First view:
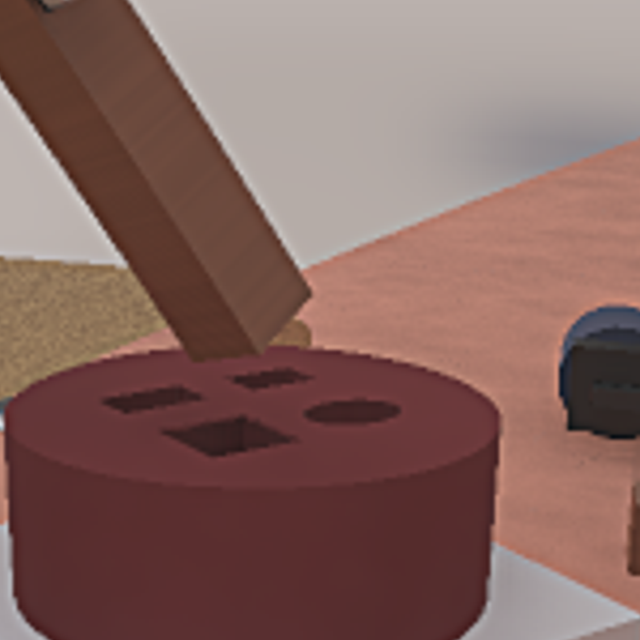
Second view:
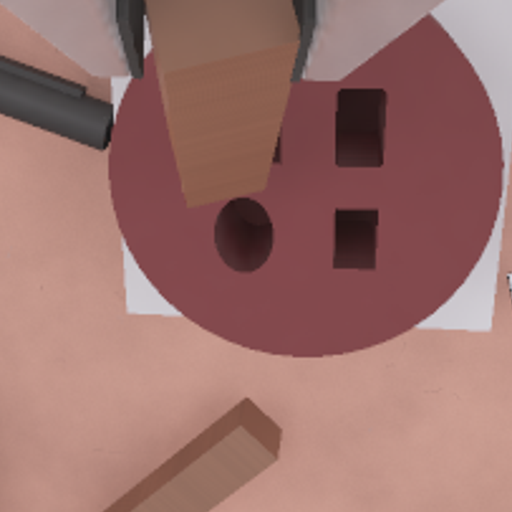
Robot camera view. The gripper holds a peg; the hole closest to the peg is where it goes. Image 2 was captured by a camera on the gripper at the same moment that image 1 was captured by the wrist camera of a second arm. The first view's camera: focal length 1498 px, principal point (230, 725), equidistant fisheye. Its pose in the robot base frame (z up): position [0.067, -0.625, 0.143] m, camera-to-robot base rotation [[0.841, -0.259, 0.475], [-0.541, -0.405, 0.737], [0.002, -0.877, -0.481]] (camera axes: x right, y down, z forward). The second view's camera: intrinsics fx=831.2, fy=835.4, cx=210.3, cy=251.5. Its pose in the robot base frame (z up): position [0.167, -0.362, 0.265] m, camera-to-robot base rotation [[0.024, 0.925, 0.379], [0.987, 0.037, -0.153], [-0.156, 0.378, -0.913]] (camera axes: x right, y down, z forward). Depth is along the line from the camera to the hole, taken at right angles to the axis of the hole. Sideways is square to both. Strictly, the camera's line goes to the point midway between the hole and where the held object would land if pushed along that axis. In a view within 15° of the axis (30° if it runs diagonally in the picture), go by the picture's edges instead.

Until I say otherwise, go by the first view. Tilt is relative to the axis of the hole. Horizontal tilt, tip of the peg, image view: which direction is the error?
Right

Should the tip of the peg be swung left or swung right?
It should be swung left.

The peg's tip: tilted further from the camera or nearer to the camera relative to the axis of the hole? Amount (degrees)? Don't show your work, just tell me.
11.0 degrees further

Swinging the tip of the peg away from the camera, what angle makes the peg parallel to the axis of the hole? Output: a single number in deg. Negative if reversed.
-11.0

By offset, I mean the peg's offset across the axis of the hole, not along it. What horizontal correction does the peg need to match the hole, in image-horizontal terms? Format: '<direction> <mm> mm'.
left 4.5 mm

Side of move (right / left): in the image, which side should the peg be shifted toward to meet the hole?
Left

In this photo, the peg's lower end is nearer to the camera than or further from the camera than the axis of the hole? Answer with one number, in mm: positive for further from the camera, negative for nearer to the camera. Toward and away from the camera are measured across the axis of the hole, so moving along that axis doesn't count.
-1.4

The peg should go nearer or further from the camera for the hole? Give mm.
Further, 1.4 mm.

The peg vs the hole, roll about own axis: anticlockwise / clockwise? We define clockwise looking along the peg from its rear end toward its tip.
anticlockwise

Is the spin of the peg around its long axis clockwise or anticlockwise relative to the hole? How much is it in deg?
14.9 degrees anticlockwise

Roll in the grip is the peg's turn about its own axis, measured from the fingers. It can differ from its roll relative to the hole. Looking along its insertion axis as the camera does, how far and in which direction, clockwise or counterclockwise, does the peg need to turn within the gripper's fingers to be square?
It needs to turn 14.9° clockwise in the fingers.
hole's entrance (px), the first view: (229, 434)
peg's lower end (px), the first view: (253, 328)
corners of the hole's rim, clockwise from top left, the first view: (160, 430), (244, 415), (299, 439), (213, 456)
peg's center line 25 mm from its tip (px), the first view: (185, 223)
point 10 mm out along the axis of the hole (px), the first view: (229, 386)
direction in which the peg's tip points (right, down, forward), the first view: [0.50, 0.67, 0.55]
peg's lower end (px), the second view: (216, 161)
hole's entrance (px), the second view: (242, 127)
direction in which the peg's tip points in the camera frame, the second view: [0.01, 0.15, 0.99]
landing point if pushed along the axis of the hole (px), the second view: (229, 138)
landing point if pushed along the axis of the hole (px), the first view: (252, 437)
